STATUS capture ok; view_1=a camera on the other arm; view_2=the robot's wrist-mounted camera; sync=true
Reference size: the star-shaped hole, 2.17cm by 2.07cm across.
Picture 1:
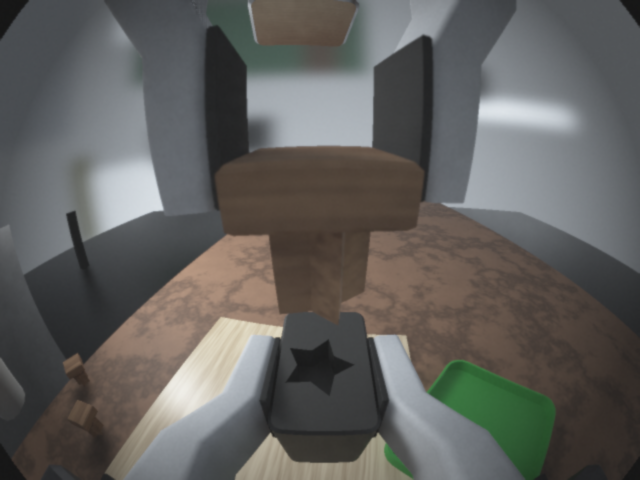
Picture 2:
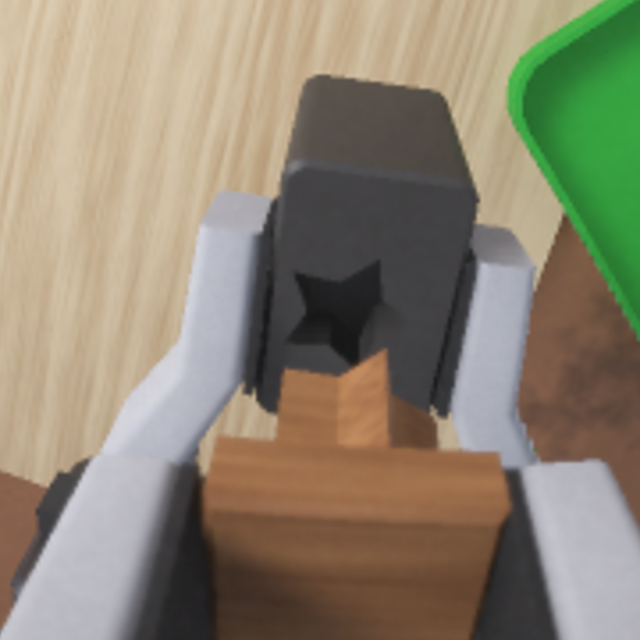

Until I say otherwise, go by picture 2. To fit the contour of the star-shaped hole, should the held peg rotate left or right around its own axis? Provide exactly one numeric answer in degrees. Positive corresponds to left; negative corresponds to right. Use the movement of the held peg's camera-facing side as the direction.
-4
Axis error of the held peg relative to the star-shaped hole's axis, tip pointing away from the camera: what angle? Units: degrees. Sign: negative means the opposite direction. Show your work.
If it were straight, the held peg would be seen about 38° from end-on
It's seen about 38° from end-on
Its tail end leans 38 - 38 = 0°
So: 0
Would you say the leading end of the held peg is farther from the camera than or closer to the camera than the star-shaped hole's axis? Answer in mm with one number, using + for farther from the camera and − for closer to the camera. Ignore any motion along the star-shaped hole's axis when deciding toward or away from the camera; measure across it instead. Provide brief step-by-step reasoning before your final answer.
Picture 2: tip at (351, 413), star-shaped hole at (346, 316)
Picture 1: tip at (318, 294), star-shaped hole at (317, 365)
Let g be the gap along the axis, d the offset away from picture 2's camera, and s the offset to the right in picture 2
s ≈ 1.0 mm
In picture 2 it looks 12.6 mm out along the axis: 0.52 g + 0.85 d - 0.01 s = 12.6
In picture 1 it looks 16.5 mm out along the axis: 0.55 g - 0.84 d + 0.06 s = 16.5
Solving: g = 27.2 mm, d = -1.8 mm
So: -1.8
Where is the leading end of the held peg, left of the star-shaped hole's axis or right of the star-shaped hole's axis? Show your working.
Tip at (351, 413), star-shaped hole at (346, 316)
Gap along the axis ≈ 27.2 mm
Pushed straight in, it lands at (353, 305)
Its miss has a component of 6.6 px right
Scale that way ≈ 6.4 px/mm
Offset = 6.6 / 6.4 = 1.0 mm
So: right
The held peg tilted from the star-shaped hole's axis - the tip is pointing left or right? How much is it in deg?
0°
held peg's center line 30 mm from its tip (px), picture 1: (317, 162)
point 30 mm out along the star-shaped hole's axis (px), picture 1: (315, 290)
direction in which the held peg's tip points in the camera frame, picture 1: [0.00, 0.89, 0.46]
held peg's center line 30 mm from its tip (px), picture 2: (347, 591)
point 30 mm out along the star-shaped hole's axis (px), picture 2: (342, 438)
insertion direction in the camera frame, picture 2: [0.03, -0.31, 0.95]
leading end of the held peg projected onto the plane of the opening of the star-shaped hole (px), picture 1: (320, 360)
